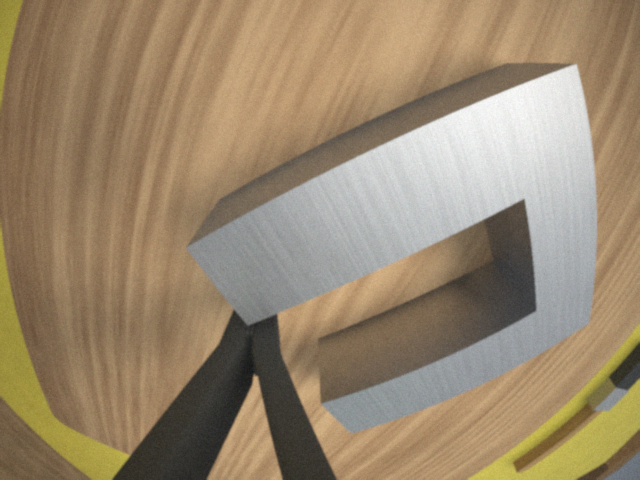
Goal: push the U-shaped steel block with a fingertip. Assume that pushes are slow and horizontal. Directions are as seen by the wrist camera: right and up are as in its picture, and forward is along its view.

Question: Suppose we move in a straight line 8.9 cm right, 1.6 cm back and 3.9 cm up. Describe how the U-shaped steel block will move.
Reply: It slides, and turns clockwise by about 15° (seen from above).

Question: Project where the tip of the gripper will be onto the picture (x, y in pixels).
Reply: (563, 186)

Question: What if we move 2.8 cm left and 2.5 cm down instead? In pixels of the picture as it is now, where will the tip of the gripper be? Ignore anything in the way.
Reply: (180, 386)
